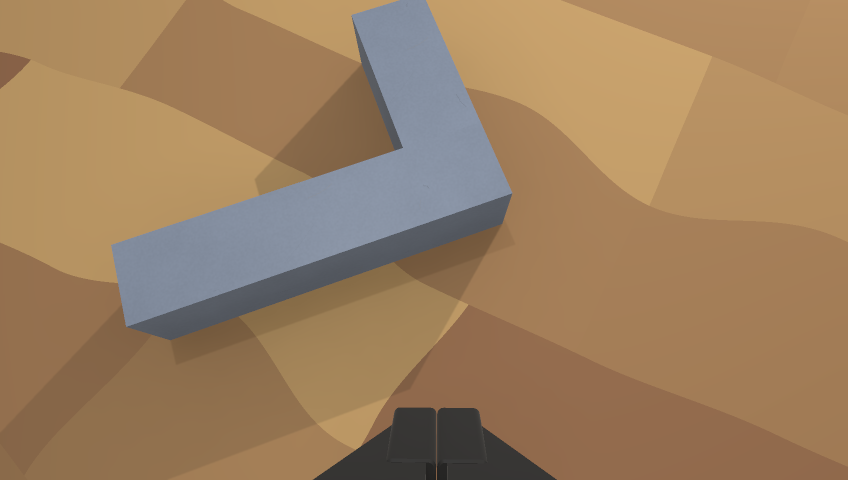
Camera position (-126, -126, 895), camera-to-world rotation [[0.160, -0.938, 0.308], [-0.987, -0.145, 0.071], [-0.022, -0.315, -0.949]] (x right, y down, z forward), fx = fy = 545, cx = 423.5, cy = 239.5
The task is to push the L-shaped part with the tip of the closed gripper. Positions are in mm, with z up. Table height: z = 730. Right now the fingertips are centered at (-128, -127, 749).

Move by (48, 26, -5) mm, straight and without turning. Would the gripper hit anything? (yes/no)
yes

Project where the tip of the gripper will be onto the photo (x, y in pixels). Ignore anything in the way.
(374, 242)

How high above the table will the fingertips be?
14 mm

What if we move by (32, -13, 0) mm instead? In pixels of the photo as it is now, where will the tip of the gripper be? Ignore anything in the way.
(503, 311)

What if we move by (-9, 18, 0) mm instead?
(361, 452)

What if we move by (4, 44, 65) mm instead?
(144, 358)
